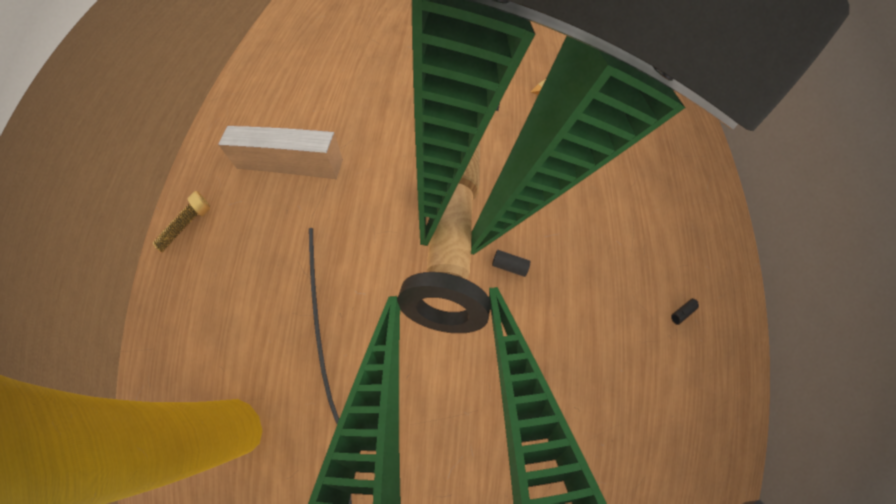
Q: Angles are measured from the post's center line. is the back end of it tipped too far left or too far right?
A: left
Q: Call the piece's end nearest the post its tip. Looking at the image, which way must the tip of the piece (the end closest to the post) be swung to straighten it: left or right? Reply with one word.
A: left
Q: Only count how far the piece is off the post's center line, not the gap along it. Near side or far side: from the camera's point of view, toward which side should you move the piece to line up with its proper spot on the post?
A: Far side
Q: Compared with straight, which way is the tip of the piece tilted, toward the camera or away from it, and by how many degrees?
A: Away from the camera, 10°
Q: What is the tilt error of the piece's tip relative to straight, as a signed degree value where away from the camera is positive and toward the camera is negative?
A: +10°
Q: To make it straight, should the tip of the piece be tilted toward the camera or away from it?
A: The tip should be tilted 10° toward the camera.
